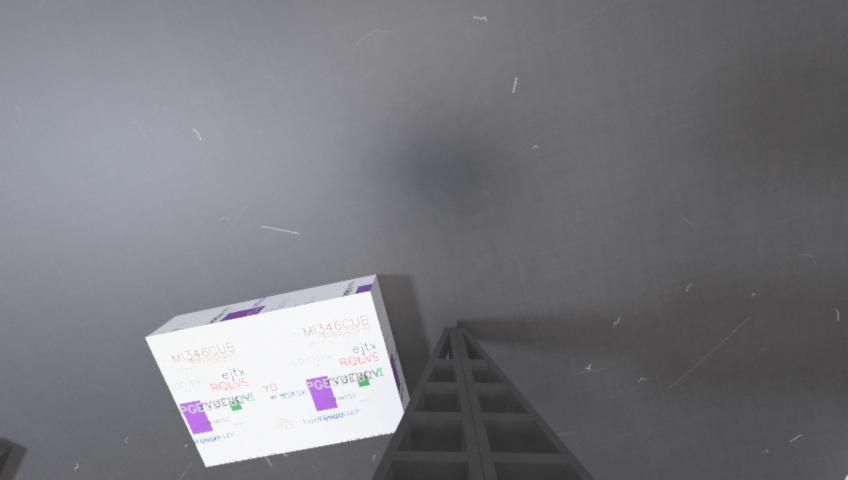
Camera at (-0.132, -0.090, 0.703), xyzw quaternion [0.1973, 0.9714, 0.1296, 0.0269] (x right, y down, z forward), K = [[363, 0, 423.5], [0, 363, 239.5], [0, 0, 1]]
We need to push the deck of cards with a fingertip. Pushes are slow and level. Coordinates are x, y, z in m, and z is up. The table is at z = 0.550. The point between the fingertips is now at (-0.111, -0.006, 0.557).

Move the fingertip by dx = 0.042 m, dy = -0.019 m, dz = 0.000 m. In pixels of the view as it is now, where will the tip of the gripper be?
(351, 335)

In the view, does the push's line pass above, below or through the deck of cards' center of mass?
Above it

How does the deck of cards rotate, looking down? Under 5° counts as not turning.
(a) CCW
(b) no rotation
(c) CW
a
